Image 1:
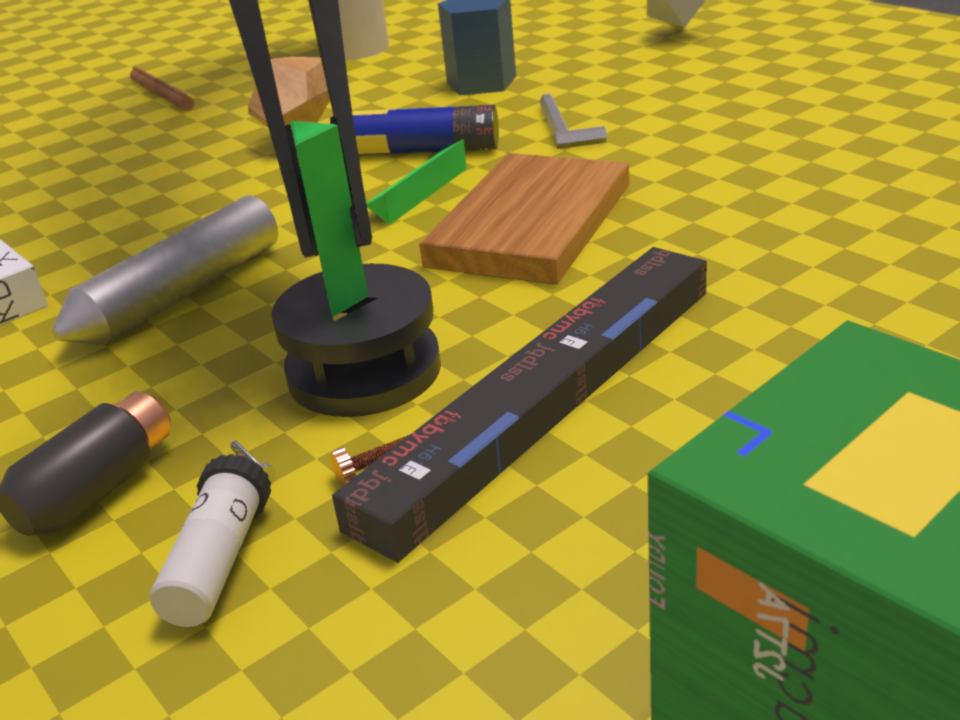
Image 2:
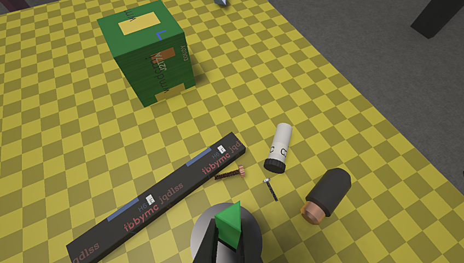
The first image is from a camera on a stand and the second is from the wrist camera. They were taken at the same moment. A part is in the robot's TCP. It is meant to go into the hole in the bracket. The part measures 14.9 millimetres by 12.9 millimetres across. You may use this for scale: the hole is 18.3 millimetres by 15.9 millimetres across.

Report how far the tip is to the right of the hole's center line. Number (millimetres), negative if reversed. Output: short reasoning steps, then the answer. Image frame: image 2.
Tip at (230, 237), hole at (228, 238)
Gap along the axis ≈ 1.0 mm
Pushed straight in, it lands at (230, 237)
Its miss has a component of 1.7 px to the right
Scale that way ≈ 1.37 px/mm
Offset = 1.7 / 1.37 = 1.2 mm
Answer: 1.2
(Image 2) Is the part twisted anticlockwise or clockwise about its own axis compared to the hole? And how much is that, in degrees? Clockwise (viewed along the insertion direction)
0 deg
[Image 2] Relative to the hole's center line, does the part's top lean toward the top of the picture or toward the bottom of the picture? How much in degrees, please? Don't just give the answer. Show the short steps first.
Tip at (230, 237)
50 mm back along its center line: (231, 221)
If it were straight, that would be at (230, 234)
The difference has a component of 12.8 px toward the top of the picture
At about 2.09 px/mm, that's 12.8 / 2.09 = 6.1 mm
Its top leans asin(6.1 / 50) = 7° that way, so its tip points toward the bottom of the picture
Answer: up, 7 deg
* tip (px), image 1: (342, 302)
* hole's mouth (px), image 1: (346, 304)
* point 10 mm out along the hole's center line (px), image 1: (341, 277)
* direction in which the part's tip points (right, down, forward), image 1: [0.08, 0.76, 0.64]
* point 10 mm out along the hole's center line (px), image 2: (228, 237)
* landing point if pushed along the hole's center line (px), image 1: (343, 305)
